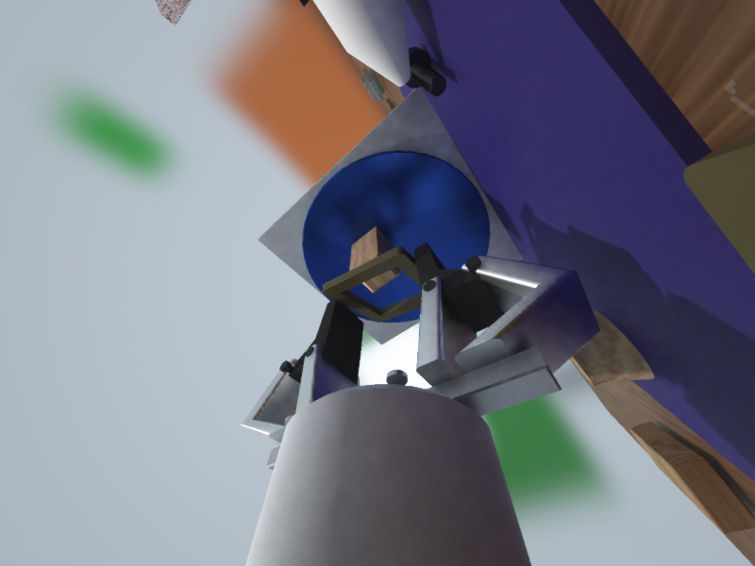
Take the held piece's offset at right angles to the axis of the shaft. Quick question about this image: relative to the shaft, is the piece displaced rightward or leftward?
It's displaced rightward.

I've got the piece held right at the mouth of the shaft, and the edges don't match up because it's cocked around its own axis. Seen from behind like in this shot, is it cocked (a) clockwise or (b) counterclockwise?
a

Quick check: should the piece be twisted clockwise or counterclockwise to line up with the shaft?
counterclockwise

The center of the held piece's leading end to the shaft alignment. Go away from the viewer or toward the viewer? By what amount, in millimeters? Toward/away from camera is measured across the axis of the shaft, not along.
away, 5 mm

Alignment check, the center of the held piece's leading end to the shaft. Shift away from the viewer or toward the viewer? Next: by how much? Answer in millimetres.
away, 5 mm

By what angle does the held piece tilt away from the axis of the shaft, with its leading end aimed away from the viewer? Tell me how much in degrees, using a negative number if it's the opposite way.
-23.4

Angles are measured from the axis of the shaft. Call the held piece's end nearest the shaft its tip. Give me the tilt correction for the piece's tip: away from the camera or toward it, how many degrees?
Away from the camera, 23.4°

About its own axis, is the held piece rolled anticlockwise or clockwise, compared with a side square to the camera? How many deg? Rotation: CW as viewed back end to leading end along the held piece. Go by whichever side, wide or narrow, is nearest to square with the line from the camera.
anticlockwise, 32.8°
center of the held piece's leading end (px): (387, 287)
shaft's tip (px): (375, 274)
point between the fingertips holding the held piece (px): (386, 290)
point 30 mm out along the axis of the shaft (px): (376, 306)
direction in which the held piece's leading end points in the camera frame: [-0.05, -0.83, 0.55]
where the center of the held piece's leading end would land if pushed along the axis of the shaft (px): (384, 265)
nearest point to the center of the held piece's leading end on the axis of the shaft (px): (376, 296)
